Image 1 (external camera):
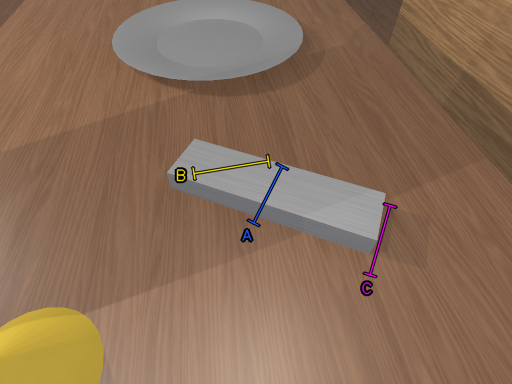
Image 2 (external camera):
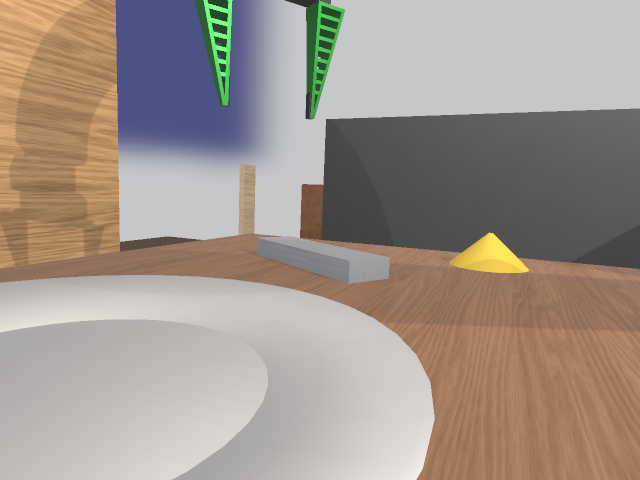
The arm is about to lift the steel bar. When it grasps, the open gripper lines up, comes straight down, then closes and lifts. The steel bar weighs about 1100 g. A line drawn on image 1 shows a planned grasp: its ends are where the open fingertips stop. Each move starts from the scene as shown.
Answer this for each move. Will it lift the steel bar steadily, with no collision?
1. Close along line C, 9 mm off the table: No
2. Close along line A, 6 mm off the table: Yes
